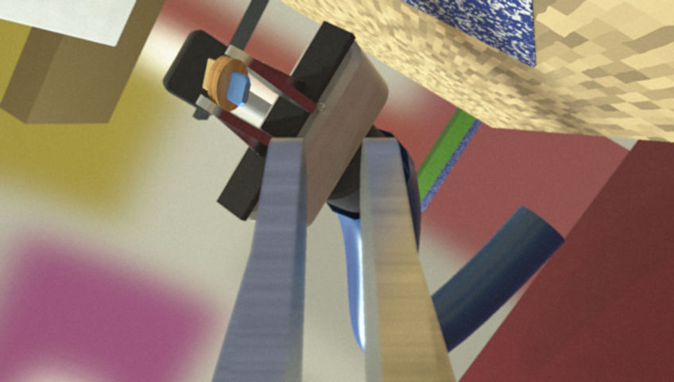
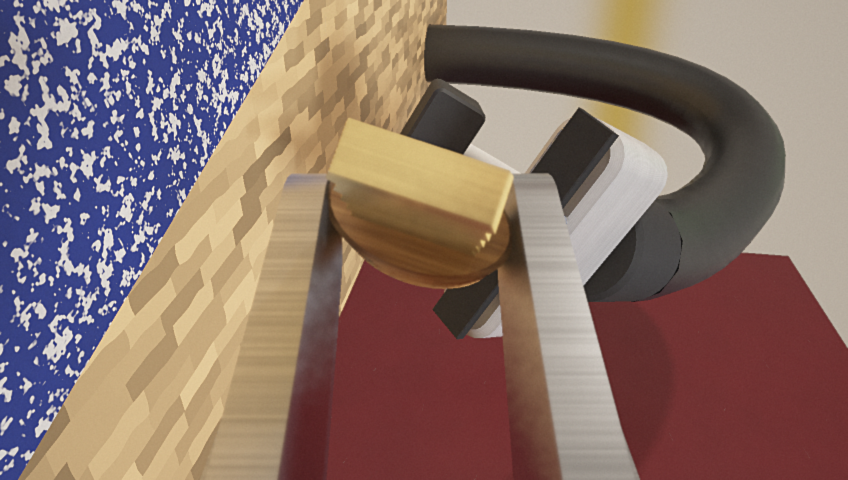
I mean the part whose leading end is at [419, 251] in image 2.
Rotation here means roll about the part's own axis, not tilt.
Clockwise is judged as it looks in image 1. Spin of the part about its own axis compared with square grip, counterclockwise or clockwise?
counterclockwise
